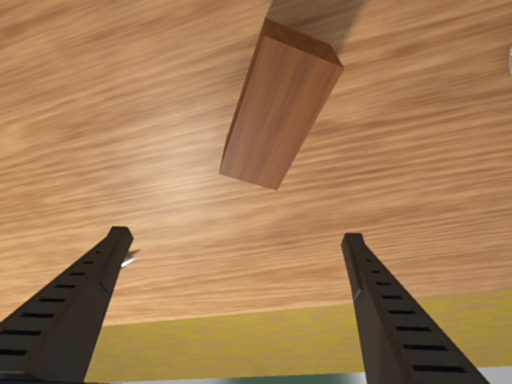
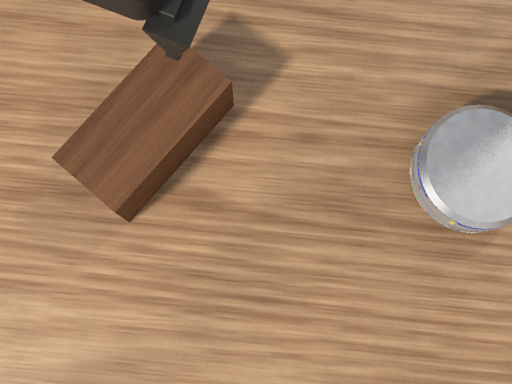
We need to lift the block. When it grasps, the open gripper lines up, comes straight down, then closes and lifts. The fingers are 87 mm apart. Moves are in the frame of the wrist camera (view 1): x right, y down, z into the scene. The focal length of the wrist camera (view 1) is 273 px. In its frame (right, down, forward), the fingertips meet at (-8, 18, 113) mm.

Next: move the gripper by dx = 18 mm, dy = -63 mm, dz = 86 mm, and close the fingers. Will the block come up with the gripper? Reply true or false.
false

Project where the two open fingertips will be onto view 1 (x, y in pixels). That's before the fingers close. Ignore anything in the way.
(210, 129) and (329, 131)

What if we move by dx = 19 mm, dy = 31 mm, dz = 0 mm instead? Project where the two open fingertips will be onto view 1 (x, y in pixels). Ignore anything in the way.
(177, 306) and (389, 313)

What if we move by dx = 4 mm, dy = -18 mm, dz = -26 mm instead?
(107, 189) and (381, 196)

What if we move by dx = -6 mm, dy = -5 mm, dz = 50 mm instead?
(159, 211) and (304, 215)

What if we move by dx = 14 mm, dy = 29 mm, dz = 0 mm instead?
(166, 302) and (377, 309)

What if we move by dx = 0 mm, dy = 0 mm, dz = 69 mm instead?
(178, 217) and (309, 220)

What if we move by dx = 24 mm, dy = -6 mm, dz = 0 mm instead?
(190, 217) and (401, 223)

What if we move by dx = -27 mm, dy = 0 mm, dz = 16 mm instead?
(90, 227) and (273, 232)
